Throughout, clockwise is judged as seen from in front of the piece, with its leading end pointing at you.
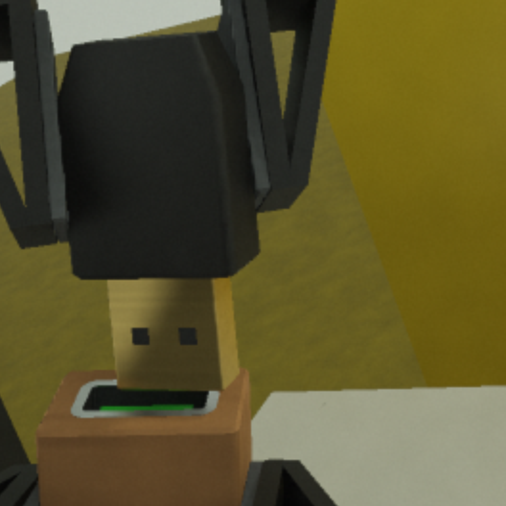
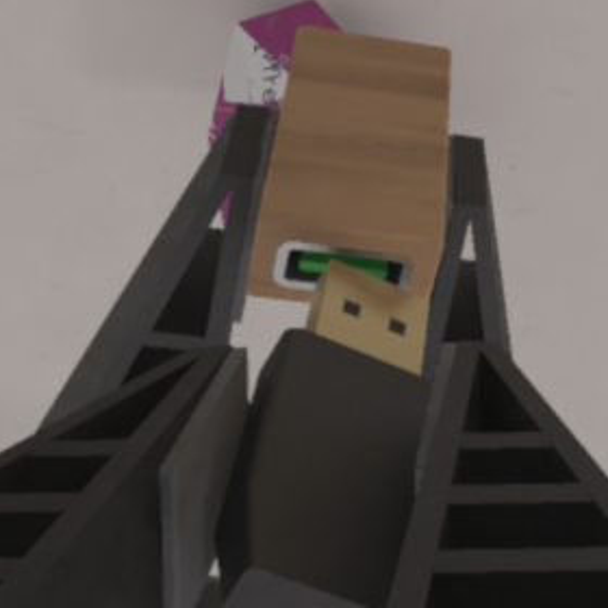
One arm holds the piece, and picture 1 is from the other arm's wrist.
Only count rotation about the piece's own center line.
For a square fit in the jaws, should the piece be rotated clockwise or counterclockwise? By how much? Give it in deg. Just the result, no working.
30° clockwise

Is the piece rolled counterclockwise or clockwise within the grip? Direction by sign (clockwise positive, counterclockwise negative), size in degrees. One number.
-30

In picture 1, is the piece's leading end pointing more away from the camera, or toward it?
Away
